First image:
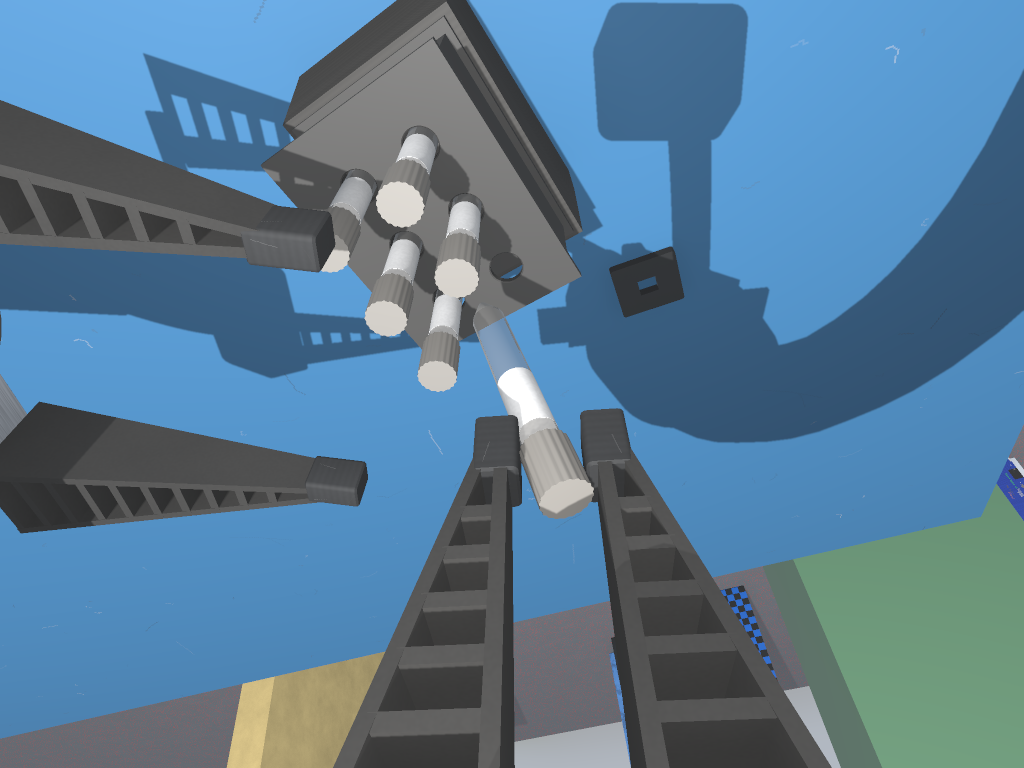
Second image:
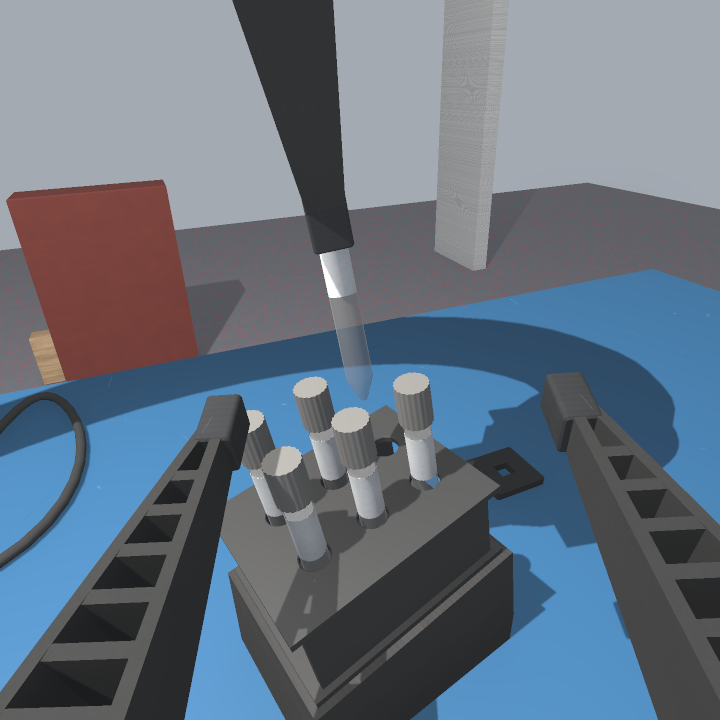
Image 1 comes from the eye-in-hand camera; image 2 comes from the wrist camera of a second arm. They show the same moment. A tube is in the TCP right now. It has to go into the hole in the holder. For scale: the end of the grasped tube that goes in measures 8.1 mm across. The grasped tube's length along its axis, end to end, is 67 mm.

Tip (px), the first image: (482, 305)
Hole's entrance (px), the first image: (506, 267)
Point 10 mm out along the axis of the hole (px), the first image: (506, 285)
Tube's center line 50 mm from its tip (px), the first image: (538, 434)
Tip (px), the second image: (364, 398)
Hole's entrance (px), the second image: (384, 446)
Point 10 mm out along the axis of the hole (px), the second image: (380, 424)
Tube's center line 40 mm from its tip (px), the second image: (337, 270)
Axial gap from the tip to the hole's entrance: 26 mm
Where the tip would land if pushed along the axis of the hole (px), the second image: (377, 459)
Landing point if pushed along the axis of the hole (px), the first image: (485, 257)

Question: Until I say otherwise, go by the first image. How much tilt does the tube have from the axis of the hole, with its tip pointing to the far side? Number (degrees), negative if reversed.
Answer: +1.4

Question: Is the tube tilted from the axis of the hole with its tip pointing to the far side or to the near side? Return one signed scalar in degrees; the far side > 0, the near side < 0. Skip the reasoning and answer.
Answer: +1.4

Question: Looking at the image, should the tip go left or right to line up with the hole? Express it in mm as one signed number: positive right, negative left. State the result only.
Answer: +6

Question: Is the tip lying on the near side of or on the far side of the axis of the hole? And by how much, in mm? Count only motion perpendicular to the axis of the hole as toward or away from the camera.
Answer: Near side, 3 mm

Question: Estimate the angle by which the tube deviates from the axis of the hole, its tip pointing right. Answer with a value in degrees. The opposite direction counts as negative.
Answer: -14.8

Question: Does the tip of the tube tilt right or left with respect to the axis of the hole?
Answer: Left

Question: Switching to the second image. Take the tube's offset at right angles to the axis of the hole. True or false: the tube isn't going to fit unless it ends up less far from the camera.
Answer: False
